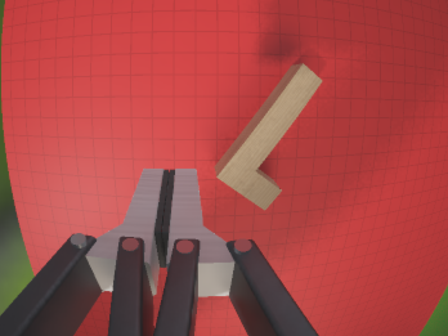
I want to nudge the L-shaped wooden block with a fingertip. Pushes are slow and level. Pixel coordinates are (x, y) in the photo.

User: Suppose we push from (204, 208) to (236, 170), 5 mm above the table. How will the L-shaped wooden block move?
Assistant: It slides along with almost no turn.
